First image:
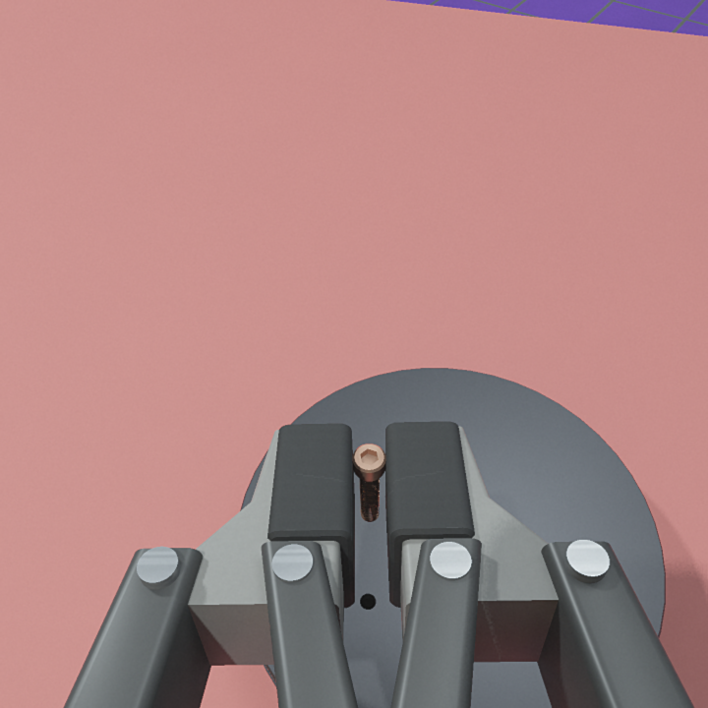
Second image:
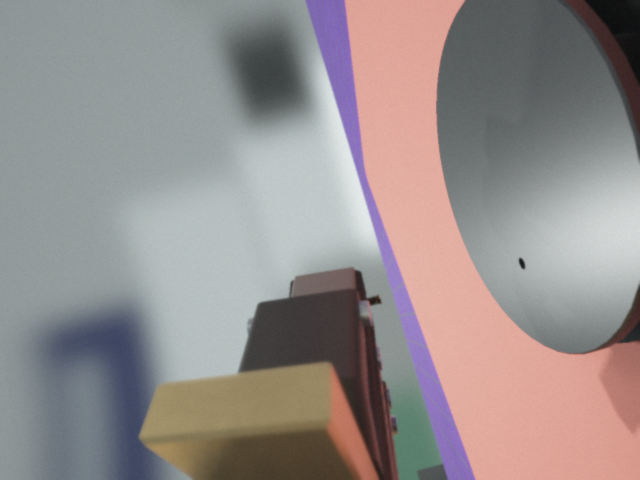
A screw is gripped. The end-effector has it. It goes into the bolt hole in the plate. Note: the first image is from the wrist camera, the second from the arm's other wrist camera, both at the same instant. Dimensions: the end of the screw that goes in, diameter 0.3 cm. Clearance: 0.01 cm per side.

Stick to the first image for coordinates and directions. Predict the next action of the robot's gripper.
Move the screw 0.8 mm left. Then push it straight in.
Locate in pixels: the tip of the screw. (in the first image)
[369, 513]
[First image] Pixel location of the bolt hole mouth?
[368, 601]
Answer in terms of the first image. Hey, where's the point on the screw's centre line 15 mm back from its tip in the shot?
[369, 465]
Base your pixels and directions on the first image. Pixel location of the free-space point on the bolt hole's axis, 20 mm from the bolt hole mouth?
[366, 561]
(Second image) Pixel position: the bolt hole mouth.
[522, 263]
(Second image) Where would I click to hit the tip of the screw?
[380, 298]
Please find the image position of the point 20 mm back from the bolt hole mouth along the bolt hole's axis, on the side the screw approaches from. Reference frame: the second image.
[447, 283]
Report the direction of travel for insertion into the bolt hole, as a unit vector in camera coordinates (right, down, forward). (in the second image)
[0.96, -0.26, -0.03]
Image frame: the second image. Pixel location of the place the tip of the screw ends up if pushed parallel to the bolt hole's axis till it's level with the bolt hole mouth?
[522, 260]
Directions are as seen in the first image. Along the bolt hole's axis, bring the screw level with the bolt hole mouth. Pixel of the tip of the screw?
[371, 600]
